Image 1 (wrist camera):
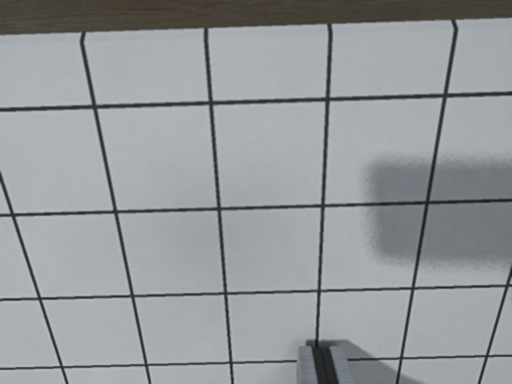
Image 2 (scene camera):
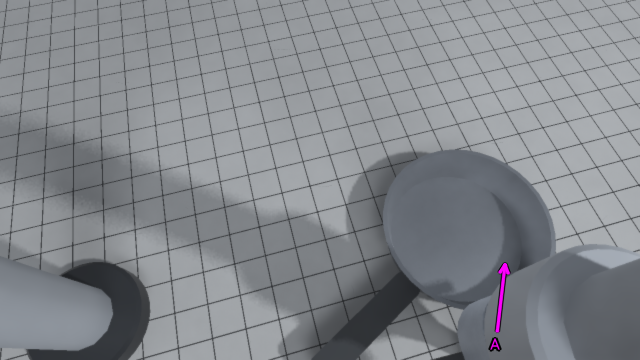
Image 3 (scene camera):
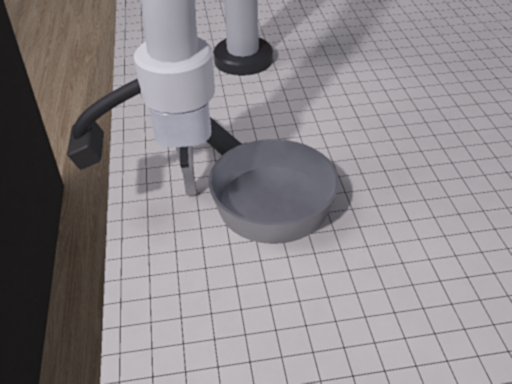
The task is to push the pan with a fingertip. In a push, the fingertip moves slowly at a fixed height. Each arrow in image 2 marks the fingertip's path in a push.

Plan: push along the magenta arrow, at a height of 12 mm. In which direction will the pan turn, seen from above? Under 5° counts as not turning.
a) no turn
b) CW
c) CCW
c
